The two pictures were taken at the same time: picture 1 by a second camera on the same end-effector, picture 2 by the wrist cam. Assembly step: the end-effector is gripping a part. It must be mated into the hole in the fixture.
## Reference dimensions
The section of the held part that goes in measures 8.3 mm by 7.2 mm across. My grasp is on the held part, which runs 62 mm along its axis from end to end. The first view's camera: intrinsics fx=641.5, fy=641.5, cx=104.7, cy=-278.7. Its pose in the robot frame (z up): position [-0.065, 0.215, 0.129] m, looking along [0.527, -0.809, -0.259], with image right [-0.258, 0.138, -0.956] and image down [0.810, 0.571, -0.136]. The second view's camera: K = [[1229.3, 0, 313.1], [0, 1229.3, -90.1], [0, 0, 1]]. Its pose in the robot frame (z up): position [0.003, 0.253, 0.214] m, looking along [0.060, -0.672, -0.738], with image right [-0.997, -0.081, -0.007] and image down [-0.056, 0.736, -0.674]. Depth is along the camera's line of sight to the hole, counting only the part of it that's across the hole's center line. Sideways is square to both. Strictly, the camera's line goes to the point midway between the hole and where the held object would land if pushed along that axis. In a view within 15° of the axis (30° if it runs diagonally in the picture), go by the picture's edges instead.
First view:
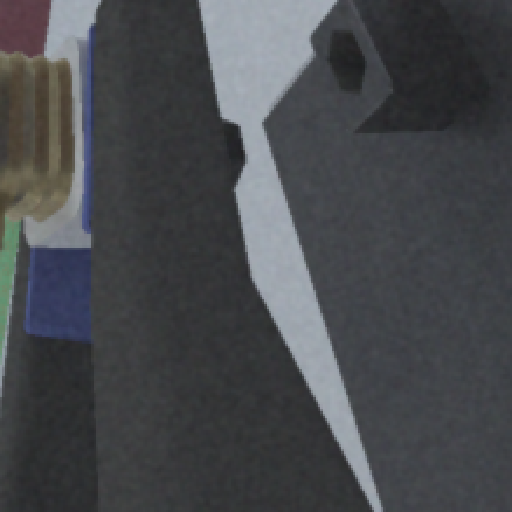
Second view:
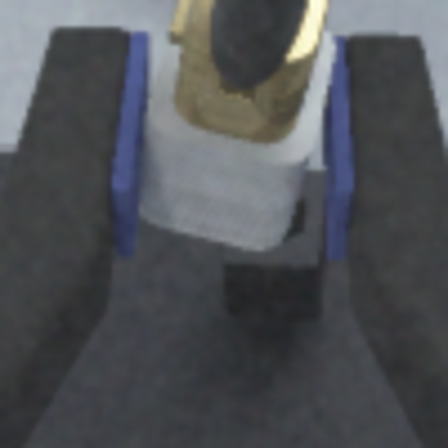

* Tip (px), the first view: x=229, y=151
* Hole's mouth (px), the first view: x=345, y=60
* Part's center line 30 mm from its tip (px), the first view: x=17, y=133
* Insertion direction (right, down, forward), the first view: [0.96, 0.14, 0.26]
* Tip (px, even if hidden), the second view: x=216, y=198
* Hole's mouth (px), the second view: x=275, y=214
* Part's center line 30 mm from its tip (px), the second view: x=250, y=51
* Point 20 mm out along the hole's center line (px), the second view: x=270, y=134
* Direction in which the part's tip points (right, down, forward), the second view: [-0.17, 0.67, 0.72]
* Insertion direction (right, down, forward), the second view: [0.01, 0.67, 0.74]
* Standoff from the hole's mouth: 20 mm
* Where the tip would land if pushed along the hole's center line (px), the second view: x=226, y=274
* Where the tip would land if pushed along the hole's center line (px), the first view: x=356, y=146
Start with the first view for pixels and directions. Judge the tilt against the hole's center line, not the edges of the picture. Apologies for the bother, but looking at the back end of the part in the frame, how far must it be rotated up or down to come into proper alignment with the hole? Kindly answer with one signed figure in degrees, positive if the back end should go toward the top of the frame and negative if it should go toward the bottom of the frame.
-6°
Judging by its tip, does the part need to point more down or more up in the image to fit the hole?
up
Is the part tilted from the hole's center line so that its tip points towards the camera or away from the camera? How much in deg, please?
Away, 9°
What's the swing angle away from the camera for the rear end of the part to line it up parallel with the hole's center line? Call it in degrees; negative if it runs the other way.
9
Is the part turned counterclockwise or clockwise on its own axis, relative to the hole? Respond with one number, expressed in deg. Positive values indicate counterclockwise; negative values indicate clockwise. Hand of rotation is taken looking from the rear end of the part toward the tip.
-6
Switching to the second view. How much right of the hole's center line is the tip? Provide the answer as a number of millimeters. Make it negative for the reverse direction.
-7
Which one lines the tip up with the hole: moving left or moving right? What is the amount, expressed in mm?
Right, 7 mm
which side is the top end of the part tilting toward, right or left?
right
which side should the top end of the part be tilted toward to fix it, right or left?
left
